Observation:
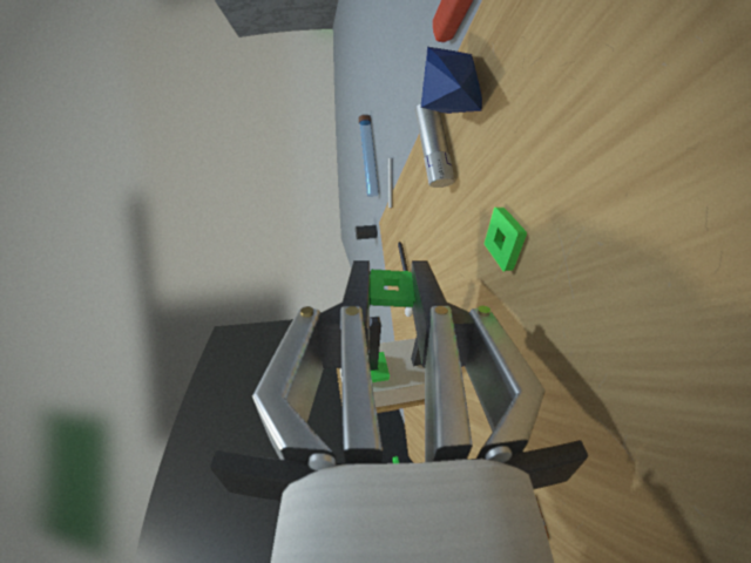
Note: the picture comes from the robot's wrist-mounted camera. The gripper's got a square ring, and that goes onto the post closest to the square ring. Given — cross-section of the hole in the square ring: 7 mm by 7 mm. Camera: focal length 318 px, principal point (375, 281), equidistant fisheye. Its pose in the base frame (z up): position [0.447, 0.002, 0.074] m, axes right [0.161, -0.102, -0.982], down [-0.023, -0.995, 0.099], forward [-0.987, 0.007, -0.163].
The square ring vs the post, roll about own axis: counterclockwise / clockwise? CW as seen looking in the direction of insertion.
clockwise
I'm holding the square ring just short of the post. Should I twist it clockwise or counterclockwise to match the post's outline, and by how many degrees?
Counterclockwise, 10.7 degrees.
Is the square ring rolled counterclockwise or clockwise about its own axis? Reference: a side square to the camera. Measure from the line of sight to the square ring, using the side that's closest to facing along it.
counterclockwise
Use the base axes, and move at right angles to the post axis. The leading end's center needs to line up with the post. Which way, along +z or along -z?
+z
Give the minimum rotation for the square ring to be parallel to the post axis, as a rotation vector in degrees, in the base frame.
[2, -2, 0]
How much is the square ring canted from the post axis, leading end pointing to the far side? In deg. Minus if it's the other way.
-1.1
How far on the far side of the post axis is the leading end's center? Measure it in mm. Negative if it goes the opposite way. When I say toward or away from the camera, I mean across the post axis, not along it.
-2.2
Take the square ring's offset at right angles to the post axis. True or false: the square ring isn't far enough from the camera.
True
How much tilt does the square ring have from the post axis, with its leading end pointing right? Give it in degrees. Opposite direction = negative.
-2.5
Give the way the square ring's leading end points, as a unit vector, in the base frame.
[-0.70, -0.71, 0.05]
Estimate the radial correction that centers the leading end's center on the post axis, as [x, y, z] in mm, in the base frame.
[-2.7, 2.6, 5.6]
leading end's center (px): (390, 291)
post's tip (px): (374, 319)
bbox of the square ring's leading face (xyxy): [369, 276, 413, 308]
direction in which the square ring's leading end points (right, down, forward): [-0.09, 0.73, 0.68]
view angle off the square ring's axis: 46.0°
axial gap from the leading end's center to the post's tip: 22.8 mm
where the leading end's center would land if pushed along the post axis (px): (387, 323)
